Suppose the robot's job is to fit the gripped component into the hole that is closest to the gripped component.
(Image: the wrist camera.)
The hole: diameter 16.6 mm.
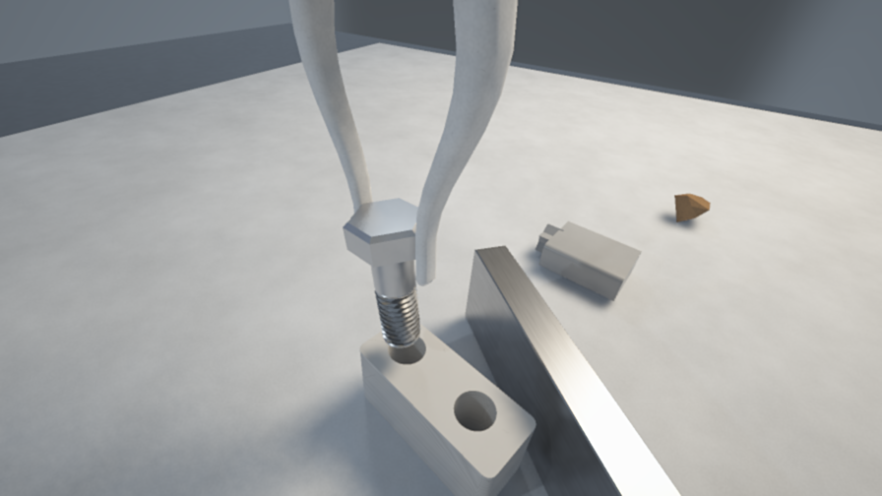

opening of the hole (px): (407, 348)
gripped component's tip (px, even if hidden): (401, 333)
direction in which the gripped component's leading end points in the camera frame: [0.03, 0.81, 0.58]
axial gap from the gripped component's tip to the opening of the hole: 12.0 mm
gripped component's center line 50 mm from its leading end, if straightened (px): (402, 235)
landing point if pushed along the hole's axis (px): (401, 352)
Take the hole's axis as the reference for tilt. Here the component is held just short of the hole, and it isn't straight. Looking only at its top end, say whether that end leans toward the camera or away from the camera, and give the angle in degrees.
Away from the camera, 3°
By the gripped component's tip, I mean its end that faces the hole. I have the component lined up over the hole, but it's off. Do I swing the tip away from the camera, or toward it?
Away from the camera.
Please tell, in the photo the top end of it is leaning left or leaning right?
left
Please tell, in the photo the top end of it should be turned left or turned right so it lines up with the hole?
right
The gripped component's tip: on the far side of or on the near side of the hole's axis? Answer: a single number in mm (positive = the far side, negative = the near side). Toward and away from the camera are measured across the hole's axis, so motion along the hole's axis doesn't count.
-1.9
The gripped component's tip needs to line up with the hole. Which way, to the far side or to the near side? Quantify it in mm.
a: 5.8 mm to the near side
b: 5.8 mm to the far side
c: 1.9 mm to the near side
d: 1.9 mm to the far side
d
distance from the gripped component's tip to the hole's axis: 2.9 mm
